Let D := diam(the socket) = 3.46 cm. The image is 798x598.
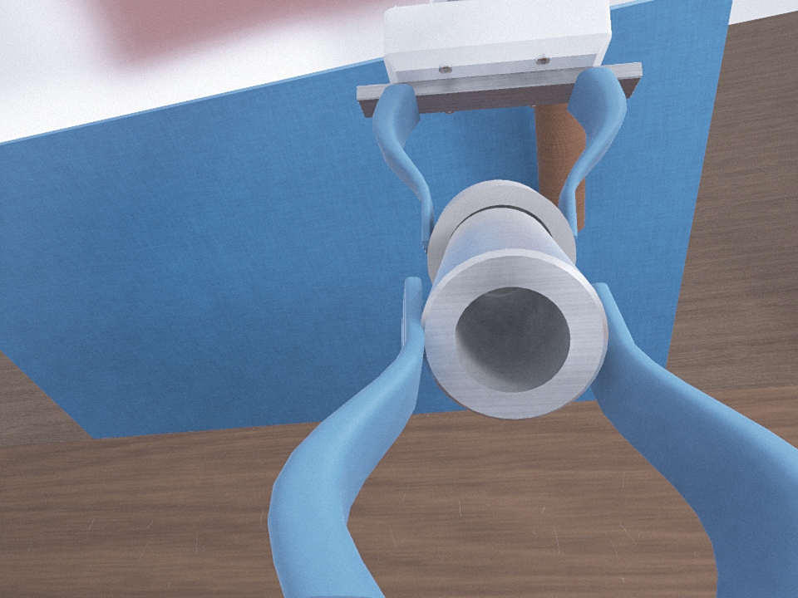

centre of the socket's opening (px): (499, 259)
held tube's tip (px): (498, 262)
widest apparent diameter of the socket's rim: 111 px
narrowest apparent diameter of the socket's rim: 105 px
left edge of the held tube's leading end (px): (444, 260)
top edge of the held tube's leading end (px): (502, 207)
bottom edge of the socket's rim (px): (496, 311)
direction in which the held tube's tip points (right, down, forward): [0.15, -0.28, 0.95]
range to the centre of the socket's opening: 15.4 cm
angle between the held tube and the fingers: 29°
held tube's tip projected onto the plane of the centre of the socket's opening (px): (497, 257)
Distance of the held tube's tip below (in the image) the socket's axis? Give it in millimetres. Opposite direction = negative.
-0.8
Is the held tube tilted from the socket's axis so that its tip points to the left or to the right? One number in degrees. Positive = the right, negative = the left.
1
